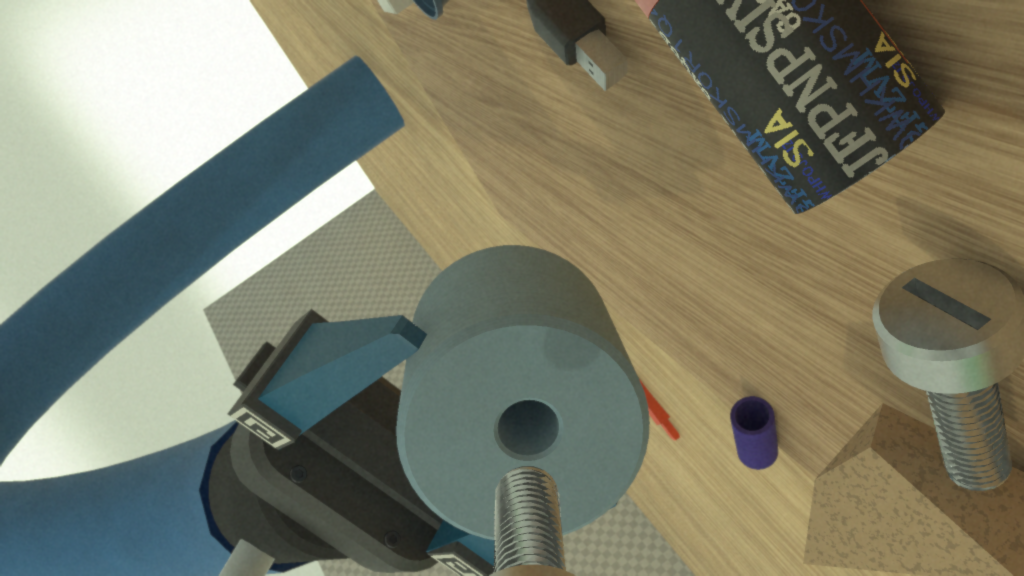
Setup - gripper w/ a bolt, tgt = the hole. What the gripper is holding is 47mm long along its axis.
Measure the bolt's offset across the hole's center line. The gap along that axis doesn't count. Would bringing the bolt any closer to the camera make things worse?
No
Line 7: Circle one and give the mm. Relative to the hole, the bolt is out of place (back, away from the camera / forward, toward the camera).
Back, away from the camera, 3.1 mm
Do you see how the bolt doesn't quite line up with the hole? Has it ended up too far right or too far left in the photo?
It's ended up too far left.
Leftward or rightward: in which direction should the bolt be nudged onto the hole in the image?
Rightward
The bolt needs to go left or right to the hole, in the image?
Right
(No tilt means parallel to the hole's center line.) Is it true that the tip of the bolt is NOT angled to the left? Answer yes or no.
yes
